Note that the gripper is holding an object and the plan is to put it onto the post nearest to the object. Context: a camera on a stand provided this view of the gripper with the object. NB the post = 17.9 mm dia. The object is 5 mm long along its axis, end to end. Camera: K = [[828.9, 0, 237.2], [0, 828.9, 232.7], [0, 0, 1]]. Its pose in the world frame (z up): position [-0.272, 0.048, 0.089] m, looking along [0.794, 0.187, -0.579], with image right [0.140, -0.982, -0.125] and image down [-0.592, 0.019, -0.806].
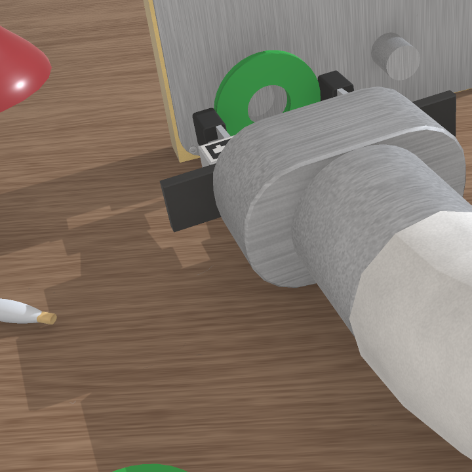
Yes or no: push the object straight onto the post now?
No. Swing the object's rear end 3° to the left, pivoting on its leading end. Shift the object 3 mm to the left. Then push it straight on.
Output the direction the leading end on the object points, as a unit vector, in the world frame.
[0.89, 0.46, 0.00]
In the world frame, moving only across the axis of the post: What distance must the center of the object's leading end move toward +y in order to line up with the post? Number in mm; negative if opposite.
3
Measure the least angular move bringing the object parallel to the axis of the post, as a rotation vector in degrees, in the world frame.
[0, 0, -3]
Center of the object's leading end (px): (265, 102)
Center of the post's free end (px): (256, 99)
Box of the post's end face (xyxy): [238, 81, 274, 116]
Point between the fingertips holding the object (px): (268, 107)
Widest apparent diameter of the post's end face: 38 px
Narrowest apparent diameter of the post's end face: 33 px
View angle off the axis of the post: 30°
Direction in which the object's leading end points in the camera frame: [-0.32, -0.52, 0.79]
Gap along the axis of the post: 5 mm
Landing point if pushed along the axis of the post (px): (263, 98)
